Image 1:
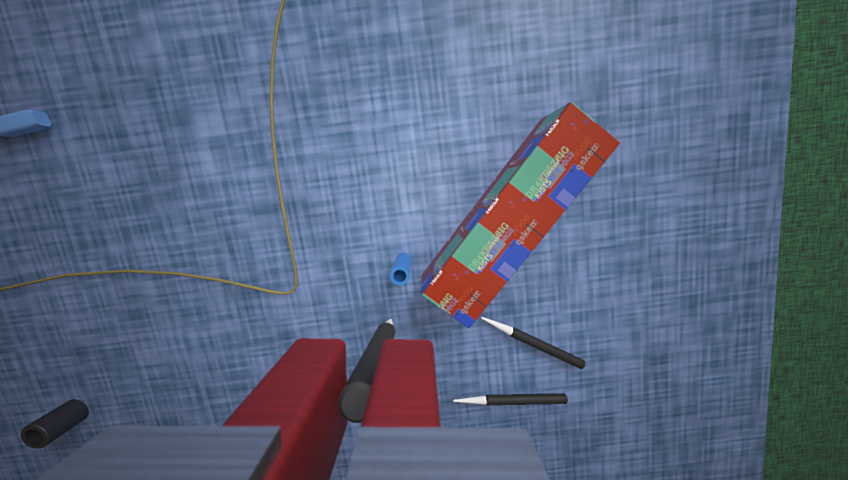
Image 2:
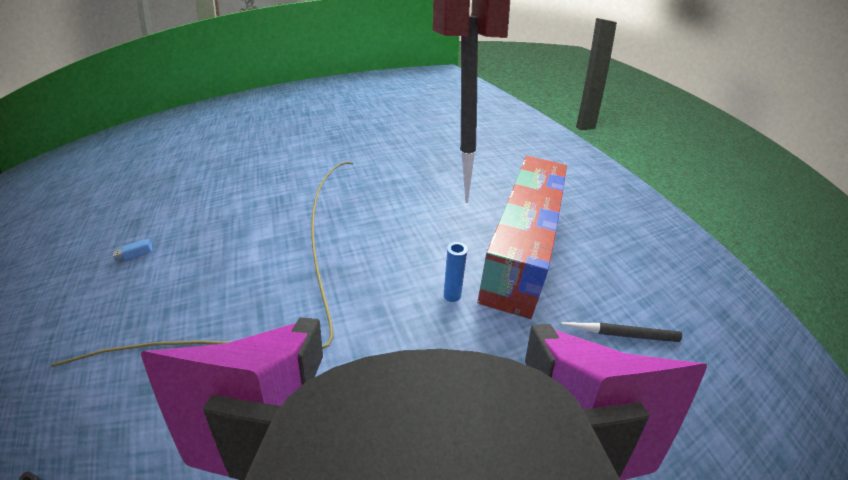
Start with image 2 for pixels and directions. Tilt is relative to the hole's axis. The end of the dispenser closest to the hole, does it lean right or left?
It leans right.

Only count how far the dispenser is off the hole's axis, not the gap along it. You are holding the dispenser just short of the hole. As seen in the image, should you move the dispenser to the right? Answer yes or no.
No

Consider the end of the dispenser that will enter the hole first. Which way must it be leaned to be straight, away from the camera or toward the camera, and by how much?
Away from the camera, 14.3°

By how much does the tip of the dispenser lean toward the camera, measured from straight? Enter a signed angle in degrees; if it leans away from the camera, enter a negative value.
14.3°

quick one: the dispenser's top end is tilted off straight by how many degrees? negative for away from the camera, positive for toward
-14.3°

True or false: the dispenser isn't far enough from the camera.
True

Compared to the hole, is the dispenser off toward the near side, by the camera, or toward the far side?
Toward the near side, 12.0 mm.
